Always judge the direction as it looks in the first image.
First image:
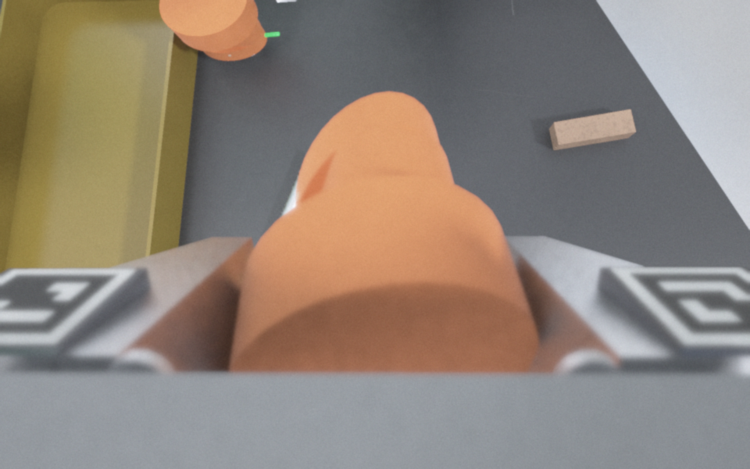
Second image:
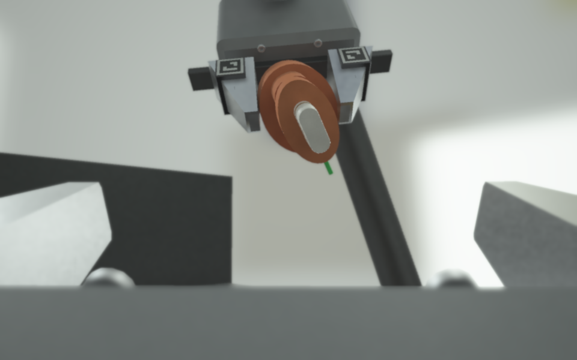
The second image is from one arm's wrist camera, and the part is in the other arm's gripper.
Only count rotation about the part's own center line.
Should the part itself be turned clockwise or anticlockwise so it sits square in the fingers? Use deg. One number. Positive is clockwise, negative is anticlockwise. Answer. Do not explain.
-20
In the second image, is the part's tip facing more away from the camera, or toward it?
toward
